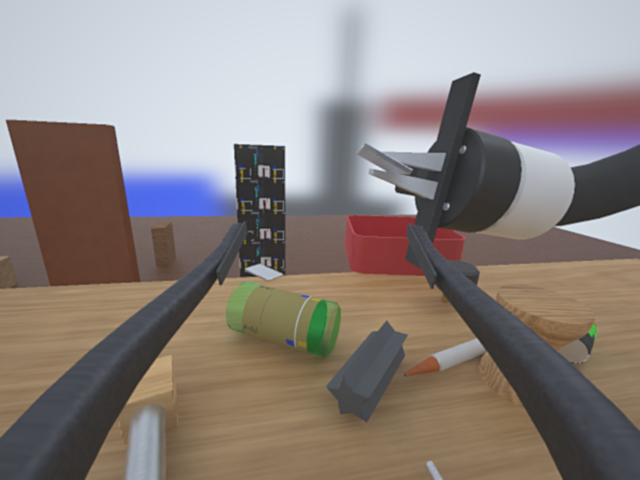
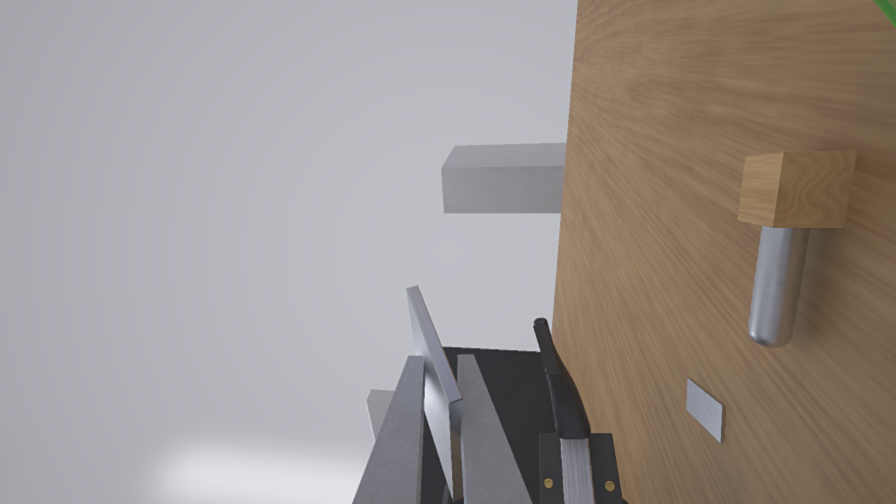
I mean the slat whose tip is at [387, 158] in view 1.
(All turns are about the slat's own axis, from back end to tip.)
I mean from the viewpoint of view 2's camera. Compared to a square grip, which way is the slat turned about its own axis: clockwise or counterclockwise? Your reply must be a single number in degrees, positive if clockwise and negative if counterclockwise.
-18
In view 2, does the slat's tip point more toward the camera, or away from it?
away
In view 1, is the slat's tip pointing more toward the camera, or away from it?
toward
